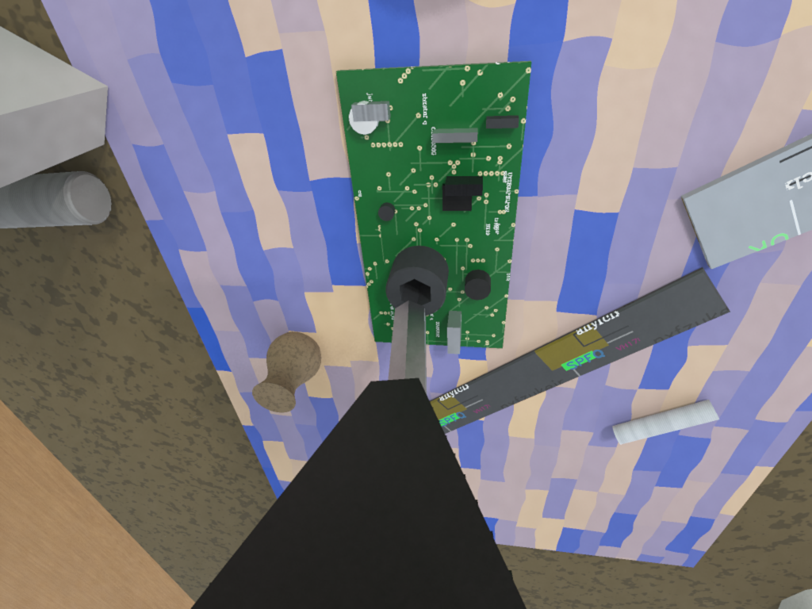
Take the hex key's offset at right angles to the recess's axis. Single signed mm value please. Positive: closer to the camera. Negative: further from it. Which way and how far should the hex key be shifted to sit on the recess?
4.6

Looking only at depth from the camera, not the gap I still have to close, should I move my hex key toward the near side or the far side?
Toward the near side.

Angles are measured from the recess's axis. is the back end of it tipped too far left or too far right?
right

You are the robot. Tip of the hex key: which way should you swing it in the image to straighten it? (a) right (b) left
a

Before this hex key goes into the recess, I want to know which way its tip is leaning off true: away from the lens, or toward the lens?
Away from the lens
